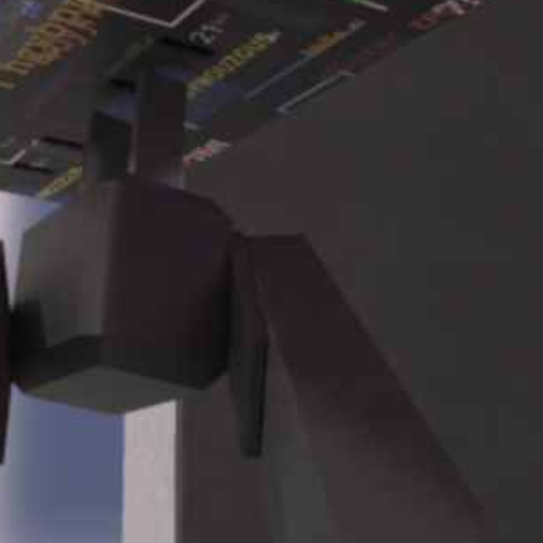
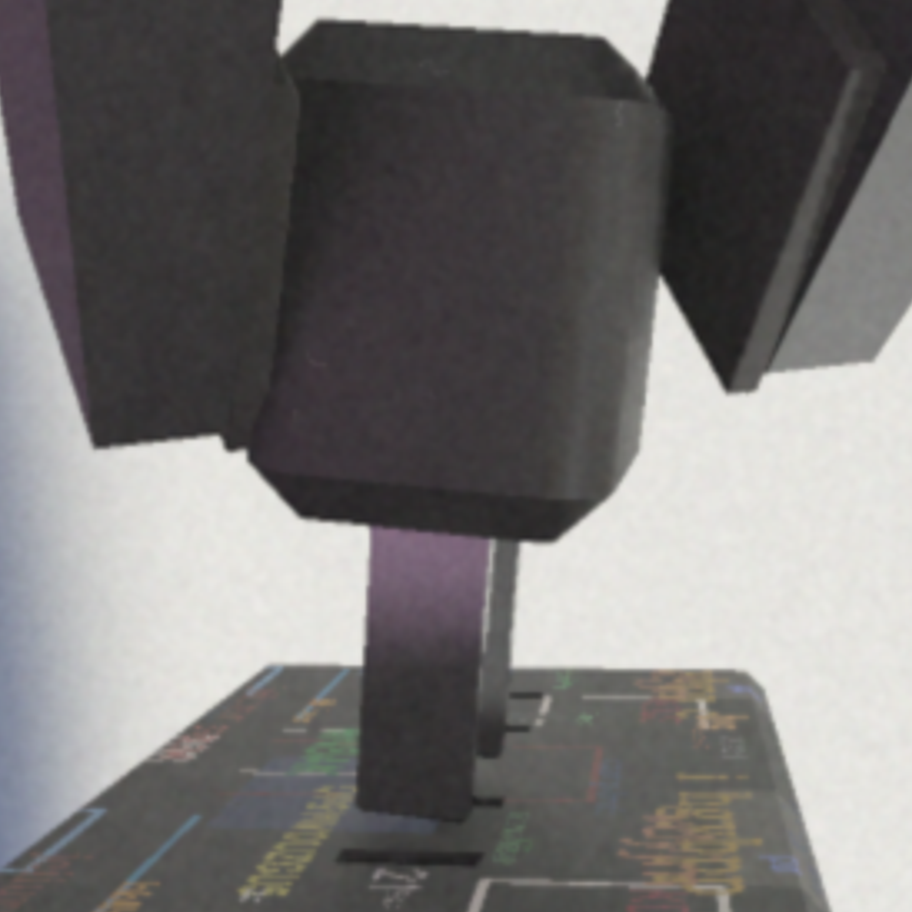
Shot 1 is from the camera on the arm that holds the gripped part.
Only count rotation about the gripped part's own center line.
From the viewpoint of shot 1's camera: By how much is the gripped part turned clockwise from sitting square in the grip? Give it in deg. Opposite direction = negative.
30.6
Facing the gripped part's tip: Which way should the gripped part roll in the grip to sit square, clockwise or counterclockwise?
Clockwise
